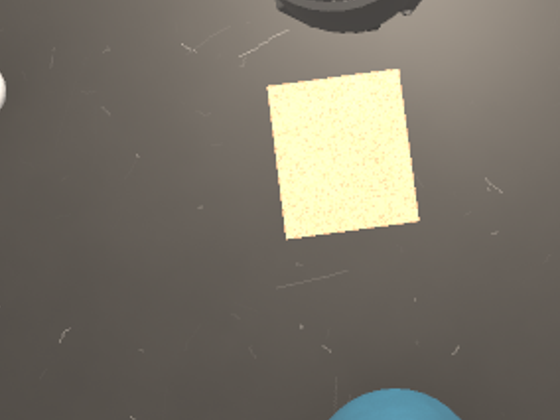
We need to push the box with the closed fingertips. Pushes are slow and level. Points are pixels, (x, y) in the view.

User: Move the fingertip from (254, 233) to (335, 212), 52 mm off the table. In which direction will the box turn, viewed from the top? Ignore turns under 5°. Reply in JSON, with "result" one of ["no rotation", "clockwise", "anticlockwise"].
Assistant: {"result": "anticlockwise"}
